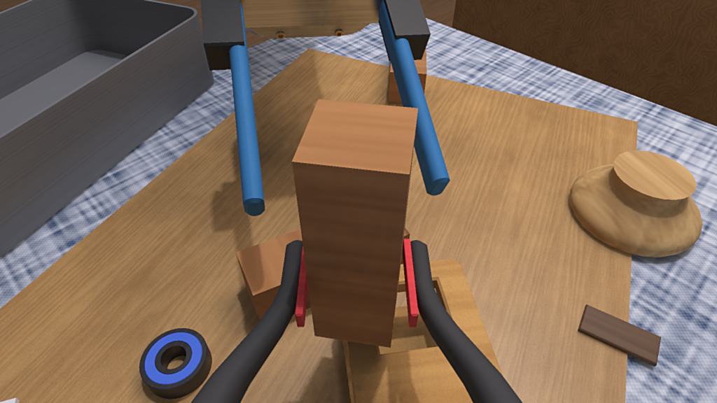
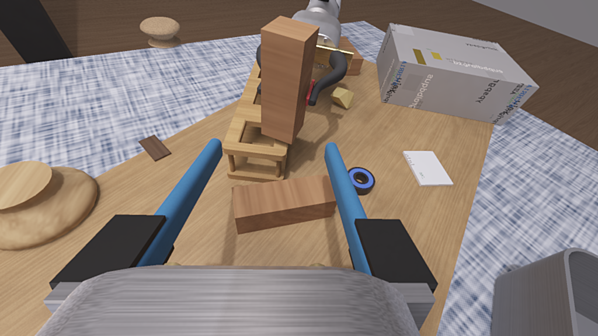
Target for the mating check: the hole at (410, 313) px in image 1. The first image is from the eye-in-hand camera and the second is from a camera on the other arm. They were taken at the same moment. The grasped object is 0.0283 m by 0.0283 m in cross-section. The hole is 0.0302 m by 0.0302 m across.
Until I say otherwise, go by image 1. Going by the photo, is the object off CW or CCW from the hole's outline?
It's off 18° CW.
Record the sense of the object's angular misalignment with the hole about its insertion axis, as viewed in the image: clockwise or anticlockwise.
clockwise
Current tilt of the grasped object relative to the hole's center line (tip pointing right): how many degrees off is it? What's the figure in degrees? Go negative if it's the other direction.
0
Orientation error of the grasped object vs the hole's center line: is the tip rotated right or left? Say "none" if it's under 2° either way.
none
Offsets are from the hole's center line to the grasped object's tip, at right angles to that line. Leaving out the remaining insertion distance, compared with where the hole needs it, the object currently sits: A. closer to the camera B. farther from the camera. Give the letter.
A
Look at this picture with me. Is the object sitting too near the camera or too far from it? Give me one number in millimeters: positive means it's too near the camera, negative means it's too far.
+5.1 mm
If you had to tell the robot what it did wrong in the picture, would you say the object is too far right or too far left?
I'd say it's too far left.
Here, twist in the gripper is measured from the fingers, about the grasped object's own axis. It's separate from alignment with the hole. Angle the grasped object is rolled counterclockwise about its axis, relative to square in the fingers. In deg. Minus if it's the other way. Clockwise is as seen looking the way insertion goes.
-10
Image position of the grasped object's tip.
(358, 308)
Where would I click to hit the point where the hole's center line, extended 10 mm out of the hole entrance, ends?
(412, 299)
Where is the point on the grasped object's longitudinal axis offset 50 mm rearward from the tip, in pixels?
(359, 220)
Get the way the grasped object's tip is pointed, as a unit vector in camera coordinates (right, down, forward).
[0.00, 0.71, 0.70]
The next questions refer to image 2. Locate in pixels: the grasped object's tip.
(282, 129)
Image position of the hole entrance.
(259, 132)
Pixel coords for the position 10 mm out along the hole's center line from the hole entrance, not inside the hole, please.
(259, 123)
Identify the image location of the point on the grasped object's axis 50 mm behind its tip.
(287, 77)
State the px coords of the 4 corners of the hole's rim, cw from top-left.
(245, 119), (277, 124), (273, 146), (238, 141)
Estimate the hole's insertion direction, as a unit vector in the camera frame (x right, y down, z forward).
[-0.12, 0.64, 0.76]
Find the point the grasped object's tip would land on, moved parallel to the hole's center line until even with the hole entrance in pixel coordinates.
(282, 135)
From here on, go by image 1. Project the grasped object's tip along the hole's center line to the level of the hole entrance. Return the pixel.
(358, 319)
